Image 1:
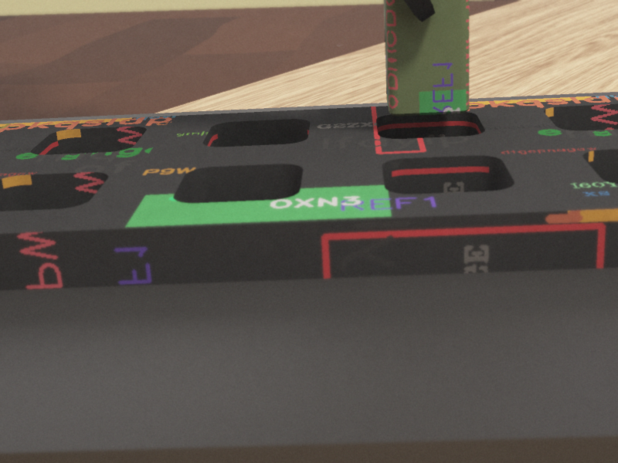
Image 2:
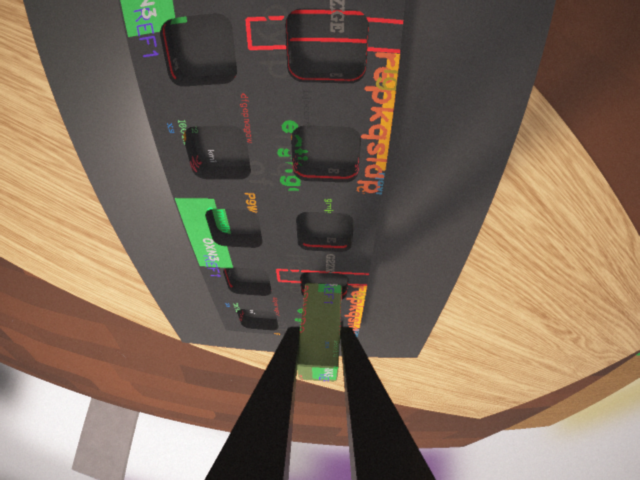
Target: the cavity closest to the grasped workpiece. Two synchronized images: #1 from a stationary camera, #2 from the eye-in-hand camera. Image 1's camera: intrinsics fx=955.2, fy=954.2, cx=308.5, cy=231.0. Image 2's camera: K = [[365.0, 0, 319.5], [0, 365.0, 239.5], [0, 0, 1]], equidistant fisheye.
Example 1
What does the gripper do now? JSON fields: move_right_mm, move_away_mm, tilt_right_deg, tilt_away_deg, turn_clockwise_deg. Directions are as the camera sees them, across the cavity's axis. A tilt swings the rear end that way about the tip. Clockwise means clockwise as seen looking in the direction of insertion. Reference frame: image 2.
{"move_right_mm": 0.2, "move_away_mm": 0.4, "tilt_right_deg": 0, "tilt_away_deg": 0, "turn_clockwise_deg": 0}
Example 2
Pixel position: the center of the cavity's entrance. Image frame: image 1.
(428, 124)
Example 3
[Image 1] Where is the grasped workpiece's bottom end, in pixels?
(426, 106)
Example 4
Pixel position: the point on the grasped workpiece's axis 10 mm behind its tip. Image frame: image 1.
(426, 62)
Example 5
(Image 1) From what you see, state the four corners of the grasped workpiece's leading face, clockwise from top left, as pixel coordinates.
(389, 100), (458, 97), (467, 112), (392, 116)
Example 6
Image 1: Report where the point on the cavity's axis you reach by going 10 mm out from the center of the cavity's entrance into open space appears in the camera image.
(428, 81)
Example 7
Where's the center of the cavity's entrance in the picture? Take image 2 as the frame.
(324, 286)
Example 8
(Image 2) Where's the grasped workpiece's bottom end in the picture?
(323, 293)
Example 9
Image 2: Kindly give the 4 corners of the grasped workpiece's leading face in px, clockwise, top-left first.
(306, 282), (340, 284), (339, 302), (307, 301)
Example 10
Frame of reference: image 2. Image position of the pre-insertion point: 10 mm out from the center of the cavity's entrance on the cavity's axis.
(322, 303)
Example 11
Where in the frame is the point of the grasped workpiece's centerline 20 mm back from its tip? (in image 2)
(320, 328)
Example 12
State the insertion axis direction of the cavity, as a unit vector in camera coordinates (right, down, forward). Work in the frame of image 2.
[0.06, -0.74, 0.67]
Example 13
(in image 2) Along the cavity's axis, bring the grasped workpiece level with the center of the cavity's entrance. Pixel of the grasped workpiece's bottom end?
(323, 286)
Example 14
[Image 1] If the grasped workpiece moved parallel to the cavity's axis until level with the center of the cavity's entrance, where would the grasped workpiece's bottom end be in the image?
(426, 124)
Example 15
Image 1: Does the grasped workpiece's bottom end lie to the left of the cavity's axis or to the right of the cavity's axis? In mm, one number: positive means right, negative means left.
-0.4
